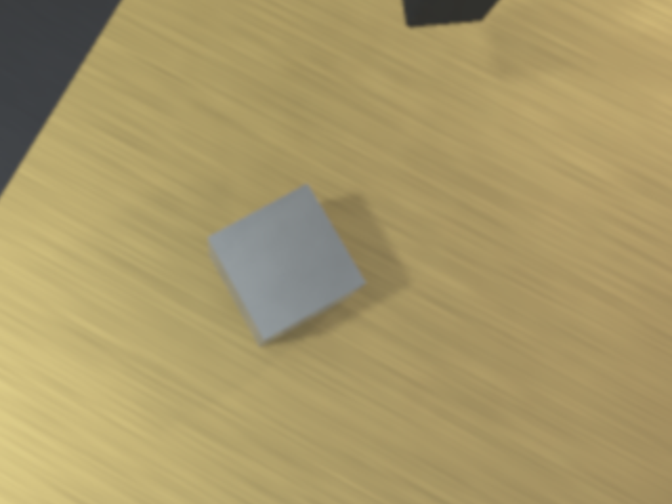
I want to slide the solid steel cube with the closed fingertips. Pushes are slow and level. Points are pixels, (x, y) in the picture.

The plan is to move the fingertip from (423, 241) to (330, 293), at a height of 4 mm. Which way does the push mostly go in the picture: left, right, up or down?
left

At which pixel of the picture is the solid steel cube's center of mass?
(282, 268)

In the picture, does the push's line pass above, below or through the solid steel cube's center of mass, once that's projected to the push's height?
Below it

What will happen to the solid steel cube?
It slides, and turns clockwise by about 25° (seen from above).
